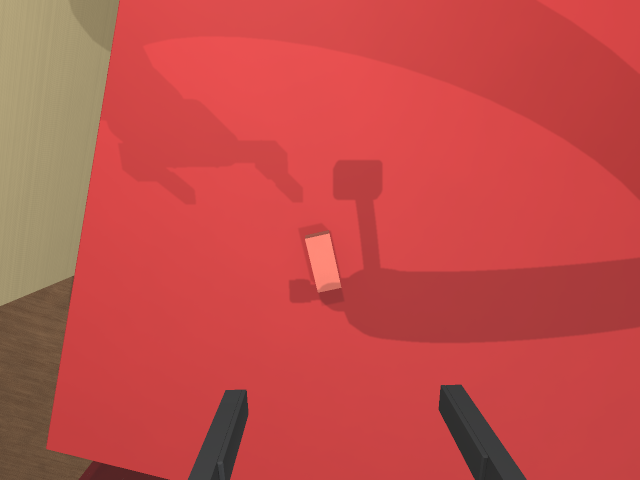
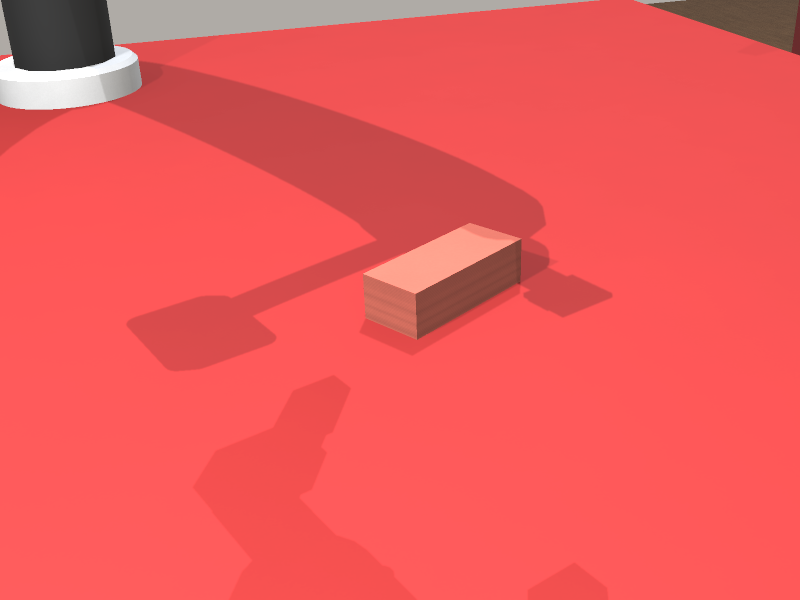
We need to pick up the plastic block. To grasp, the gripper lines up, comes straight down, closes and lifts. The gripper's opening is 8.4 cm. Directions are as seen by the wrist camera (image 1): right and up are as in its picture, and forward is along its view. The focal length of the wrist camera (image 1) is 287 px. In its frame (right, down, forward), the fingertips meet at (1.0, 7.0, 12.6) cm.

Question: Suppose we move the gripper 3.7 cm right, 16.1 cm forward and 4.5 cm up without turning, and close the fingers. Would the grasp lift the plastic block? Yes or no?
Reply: No

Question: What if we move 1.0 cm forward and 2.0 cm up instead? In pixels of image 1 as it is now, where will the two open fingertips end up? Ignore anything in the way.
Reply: (253, 346) and (430, 343)
